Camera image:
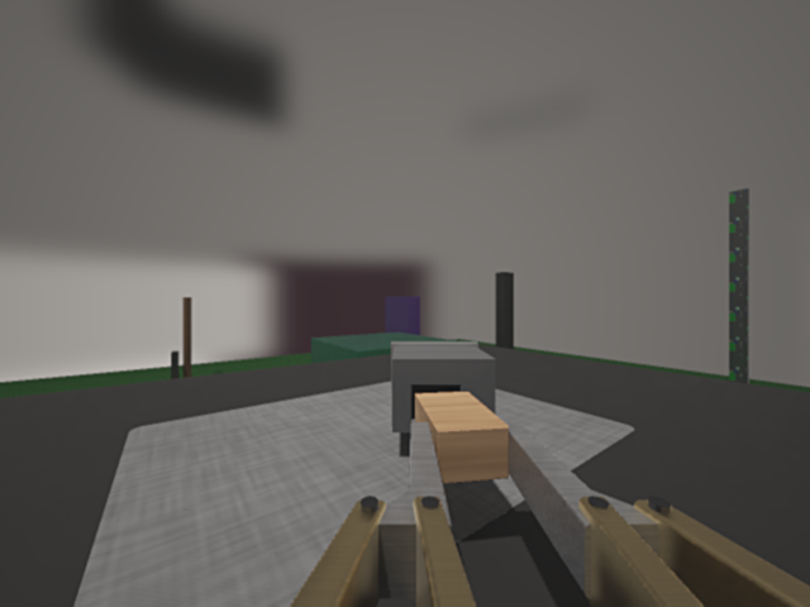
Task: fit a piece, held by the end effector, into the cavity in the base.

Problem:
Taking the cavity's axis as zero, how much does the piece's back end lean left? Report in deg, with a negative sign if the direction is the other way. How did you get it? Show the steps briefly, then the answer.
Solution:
Leading end at [441, 411]
30 mm back along its center line: [458, 434]
If it were straight, that would be at [449, 434]
The difference has a component of 8.3 px right
At about 2.19 px/mm, that's 8.3 / 2.19 = 3.8 mm
Its back end leans asin(3.8 / 30) = 7° that way, so its leading end points left
So: -7

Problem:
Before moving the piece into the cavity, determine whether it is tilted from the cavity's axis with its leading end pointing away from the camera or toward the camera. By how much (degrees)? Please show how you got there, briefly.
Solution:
If it were straight, the piece would be seen about 20° from end-on
It's seen about 24° from end-on
Its back end leans 24 - 20 = 4° away from the camera, so its leading end points toward the camera
So: toward, 4 deg

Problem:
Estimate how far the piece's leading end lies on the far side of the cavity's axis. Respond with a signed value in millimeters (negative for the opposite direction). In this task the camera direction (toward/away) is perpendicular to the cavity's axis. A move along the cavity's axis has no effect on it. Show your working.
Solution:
Leading end at [441, 411], cavity at [436, 403]
Gap along the axis ≈ 25.6 mm
Pushed straight in, it lands at [436, 397]
Its miss has a component of 5.2 px toward the camera
Scale that way ≈ 1.58 px/mm
Offset = 5.2 / 1.58 = 3.3 mm
So: -3.3

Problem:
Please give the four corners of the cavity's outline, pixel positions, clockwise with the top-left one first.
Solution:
[412, 385], [460, 385], [460, 420], [412, 420]

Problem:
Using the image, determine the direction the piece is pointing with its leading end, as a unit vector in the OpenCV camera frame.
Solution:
[-0.14, -0.01, 0.99]

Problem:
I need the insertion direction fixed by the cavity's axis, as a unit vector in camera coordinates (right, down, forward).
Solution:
[0.00, 0.00, 1.00]

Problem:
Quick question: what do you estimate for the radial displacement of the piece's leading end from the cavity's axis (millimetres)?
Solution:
3.4 mm
